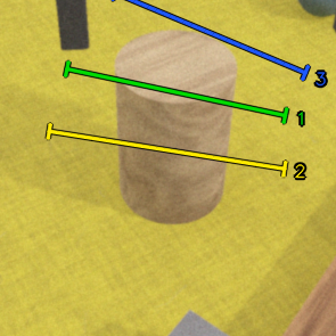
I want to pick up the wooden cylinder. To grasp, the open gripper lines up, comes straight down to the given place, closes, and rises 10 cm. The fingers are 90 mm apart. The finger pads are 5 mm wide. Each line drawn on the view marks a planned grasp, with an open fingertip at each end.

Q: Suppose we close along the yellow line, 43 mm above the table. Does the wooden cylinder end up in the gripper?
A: No
